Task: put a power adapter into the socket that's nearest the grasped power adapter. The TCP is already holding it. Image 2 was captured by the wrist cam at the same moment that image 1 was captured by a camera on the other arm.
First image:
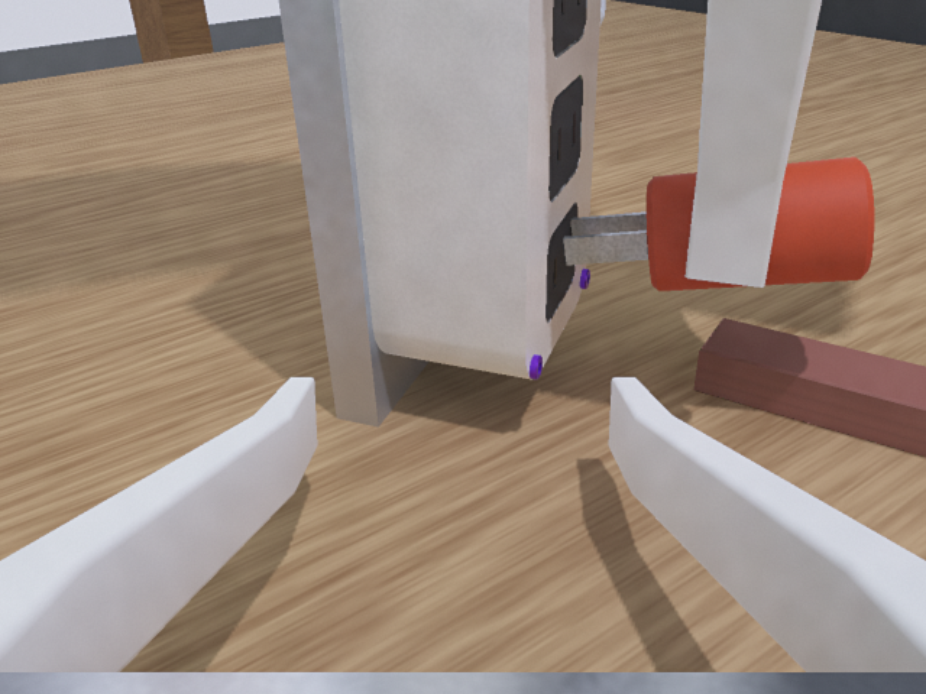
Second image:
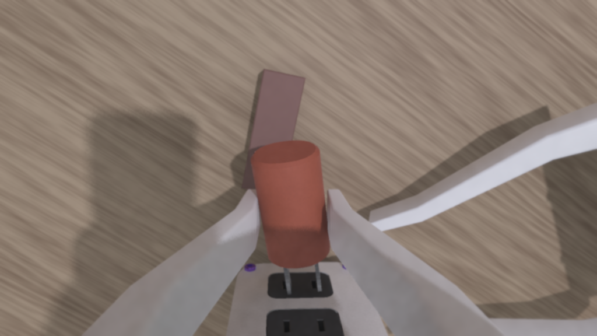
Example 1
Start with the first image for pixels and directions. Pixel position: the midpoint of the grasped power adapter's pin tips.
[567, 241]

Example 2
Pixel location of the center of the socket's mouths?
[562, 261]

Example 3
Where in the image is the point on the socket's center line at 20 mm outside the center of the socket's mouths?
[646, 272]

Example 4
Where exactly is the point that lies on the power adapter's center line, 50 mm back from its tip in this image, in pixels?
[799, 223]

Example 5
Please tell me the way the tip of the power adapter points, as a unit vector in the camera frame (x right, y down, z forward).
[-0.96, 0.04, 0.29]

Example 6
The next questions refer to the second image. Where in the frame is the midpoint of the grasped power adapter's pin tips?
[304, 288]

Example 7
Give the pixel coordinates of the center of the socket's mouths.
[299, 284]

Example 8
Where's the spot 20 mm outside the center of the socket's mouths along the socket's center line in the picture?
[299, 242]

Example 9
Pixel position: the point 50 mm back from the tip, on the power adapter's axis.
[289, 182]

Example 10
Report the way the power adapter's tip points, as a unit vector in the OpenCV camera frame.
[0.13, 0.91, 0.40]

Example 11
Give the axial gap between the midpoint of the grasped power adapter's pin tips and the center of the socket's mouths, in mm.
1 mm

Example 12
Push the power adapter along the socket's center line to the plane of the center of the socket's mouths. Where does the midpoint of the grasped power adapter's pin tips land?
[304, 291]

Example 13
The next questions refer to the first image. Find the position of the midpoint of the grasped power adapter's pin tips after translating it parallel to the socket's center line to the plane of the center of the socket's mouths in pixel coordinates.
[561, 240]

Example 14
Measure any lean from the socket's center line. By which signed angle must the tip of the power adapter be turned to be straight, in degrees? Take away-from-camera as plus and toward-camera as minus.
+3°

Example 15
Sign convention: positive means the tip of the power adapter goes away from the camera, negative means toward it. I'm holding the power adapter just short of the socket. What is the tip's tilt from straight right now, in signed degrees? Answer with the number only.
-3

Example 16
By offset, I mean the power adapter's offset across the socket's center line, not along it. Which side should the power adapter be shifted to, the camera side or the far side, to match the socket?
The far side, 4 mm.

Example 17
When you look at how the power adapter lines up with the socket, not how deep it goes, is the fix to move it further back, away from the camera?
Yes

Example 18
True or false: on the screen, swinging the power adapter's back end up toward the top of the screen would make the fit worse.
True

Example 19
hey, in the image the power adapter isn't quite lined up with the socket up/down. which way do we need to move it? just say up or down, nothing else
down

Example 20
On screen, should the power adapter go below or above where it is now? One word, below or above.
below

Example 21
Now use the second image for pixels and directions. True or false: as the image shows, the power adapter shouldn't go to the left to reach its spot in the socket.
False

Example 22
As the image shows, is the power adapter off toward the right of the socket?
Yes
